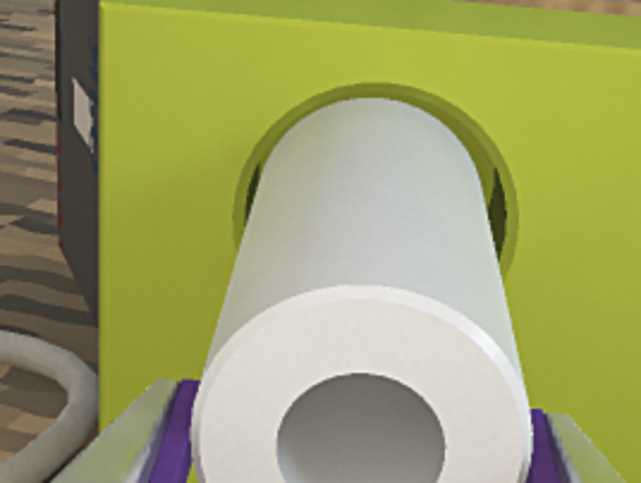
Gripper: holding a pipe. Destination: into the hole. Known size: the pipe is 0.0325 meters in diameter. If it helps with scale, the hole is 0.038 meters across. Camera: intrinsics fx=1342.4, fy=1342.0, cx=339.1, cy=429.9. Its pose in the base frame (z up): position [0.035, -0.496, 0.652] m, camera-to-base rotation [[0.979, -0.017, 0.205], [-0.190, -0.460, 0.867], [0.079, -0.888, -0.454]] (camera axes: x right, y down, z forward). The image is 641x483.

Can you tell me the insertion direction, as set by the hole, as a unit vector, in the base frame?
[0.22, 0.98, 0.00]

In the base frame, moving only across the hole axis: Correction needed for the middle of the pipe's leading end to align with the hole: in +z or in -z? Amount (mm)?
2.2 mm -z

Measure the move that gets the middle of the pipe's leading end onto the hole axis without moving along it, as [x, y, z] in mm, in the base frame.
[1.0, -0.2, -2.2]

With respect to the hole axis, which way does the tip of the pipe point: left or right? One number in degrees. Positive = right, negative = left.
0

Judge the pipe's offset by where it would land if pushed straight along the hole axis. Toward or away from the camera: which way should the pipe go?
Away from the camera

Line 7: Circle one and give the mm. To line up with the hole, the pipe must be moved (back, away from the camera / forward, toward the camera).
Back, away from the camera, 2.3 mm

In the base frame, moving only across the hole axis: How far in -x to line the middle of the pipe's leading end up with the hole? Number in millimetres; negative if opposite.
-1.0

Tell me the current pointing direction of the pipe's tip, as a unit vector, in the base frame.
[0.22, 0.98, 0.00]

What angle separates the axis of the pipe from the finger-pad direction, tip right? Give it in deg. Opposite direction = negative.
0
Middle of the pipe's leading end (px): x=369, y=211
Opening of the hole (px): x=375, y=226
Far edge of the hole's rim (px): x=371, y=347
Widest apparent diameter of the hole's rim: 263 px
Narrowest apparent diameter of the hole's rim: 251 px
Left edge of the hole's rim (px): x=243, y=223
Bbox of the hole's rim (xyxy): [244, 94, 507, 347]
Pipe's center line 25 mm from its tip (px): x=367, y=272
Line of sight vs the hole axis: 18°
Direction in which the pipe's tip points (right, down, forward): [0.03, -0.45, 0.89]
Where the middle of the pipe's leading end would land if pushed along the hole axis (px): x=369, y=211
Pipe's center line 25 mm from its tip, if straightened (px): x=367, y=272
